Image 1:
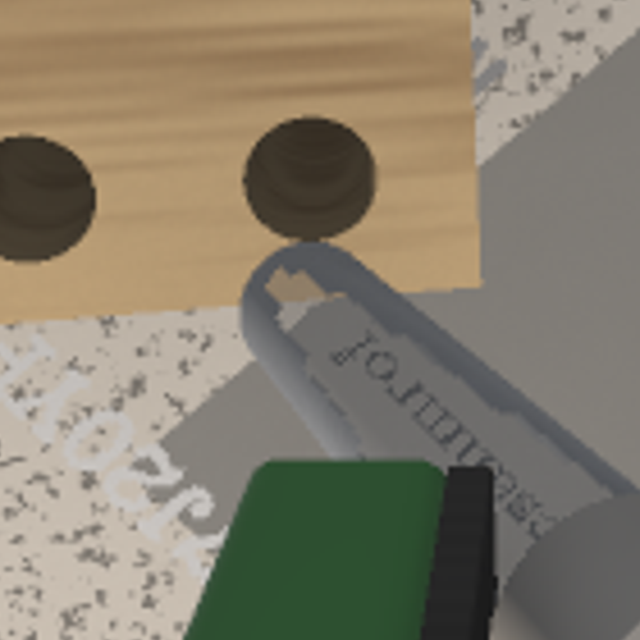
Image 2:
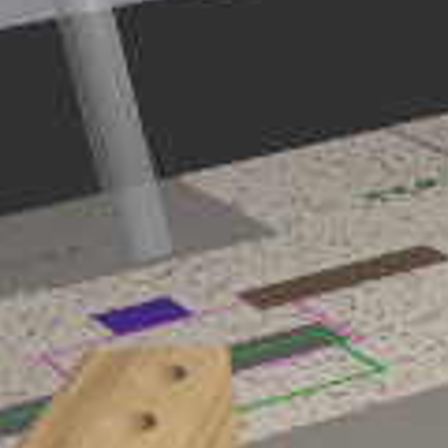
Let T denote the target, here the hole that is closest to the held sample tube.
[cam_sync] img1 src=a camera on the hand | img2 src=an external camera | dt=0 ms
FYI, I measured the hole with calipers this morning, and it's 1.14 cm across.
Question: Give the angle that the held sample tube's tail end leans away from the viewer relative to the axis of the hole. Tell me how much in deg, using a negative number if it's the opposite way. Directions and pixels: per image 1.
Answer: -13
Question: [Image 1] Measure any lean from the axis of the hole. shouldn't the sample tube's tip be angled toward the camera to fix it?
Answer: yes
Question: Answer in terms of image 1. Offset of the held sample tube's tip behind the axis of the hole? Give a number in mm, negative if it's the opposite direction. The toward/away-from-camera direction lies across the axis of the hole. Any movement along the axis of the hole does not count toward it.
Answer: 0.9
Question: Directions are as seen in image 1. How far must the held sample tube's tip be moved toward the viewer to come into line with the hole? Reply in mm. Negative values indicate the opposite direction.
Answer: 0.9
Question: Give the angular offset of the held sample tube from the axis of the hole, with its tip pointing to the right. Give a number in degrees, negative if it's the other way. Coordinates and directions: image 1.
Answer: -11
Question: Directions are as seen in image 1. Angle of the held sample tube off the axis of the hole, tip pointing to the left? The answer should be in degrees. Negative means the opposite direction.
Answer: 11
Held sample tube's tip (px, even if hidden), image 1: (305, 306)
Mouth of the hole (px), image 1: (310, 179)
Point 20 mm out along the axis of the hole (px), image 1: (305, 271)
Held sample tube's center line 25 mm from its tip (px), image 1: (380, 383)
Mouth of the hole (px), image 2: (157, 375)
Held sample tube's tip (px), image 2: (147, 258)
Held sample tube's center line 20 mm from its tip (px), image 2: (121, 157)
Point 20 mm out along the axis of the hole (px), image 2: (145, 280)
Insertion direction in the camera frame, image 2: [0.07, 0.90, 0.43]
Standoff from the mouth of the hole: 24.3 mm
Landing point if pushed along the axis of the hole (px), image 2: (162, 375)
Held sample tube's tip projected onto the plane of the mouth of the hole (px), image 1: (311, 190)
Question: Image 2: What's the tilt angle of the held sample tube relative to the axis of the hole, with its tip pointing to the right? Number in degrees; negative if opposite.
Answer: 7
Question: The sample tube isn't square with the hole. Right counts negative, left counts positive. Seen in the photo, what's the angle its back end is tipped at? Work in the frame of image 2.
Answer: 7°
